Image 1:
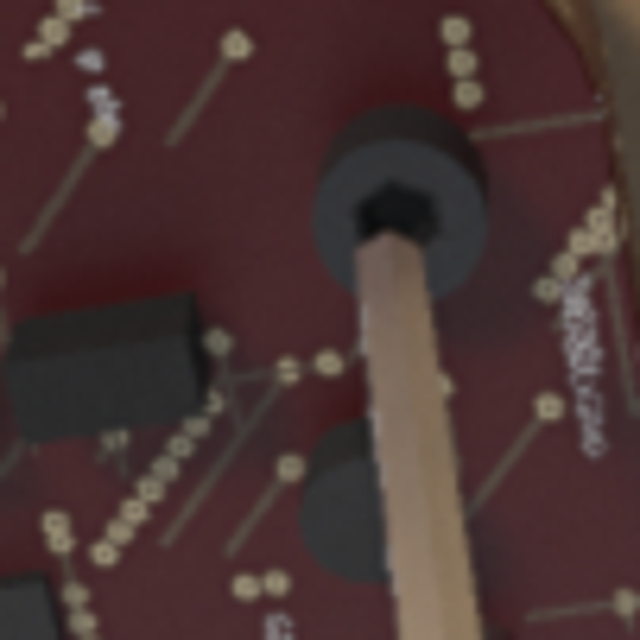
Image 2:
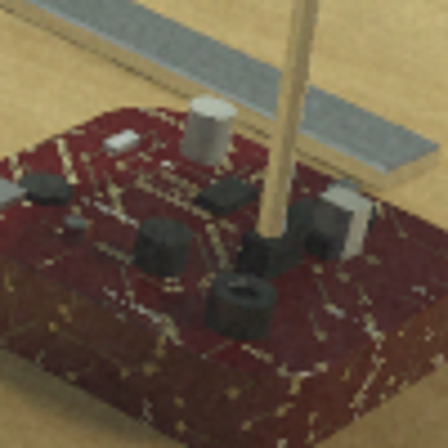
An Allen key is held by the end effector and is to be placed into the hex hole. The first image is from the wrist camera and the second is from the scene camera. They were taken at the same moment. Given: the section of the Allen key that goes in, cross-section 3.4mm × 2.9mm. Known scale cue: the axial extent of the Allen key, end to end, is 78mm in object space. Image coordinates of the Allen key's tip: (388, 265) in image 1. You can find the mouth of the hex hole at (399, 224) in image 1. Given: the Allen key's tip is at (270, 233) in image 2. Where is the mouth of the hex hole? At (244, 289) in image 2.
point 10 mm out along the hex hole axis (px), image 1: (391, 305)
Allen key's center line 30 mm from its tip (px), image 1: (430, 570)
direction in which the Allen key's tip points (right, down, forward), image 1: [-0.11, -0.57, 0.82]
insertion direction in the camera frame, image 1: [-0.01, -0.55, 0.84]
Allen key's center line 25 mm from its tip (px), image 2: (298, 52)
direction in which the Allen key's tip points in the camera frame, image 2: [-0.01, 0.82, 0.57]
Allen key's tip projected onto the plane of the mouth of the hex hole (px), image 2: (254, 295)
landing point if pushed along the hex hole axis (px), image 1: (395, 194)

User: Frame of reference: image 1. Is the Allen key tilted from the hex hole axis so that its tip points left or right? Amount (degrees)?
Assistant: left, 5°

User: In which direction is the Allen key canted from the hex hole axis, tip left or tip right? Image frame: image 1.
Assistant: left

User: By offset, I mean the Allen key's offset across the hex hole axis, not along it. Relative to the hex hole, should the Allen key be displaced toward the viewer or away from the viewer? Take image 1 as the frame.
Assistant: Away from the viewer

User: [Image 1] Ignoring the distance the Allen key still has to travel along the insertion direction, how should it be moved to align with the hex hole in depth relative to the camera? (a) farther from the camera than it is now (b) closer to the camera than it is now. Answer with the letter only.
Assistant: a

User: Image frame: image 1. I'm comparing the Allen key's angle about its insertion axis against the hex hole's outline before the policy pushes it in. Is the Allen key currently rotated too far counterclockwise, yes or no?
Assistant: No.

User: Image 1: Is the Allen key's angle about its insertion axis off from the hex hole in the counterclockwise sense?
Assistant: No.

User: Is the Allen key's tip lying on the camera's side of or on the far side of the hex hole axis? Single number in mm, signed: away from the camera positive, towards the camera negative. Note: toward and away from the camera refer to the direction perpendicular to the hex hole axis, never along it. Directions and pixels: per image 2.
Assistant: -0.8

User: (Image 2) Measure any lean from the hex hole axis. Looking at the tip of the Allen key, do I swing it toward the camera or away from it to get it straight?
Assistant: Toward

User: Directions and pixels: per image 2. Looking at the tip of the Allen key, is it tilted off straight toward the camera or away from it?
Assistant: Away
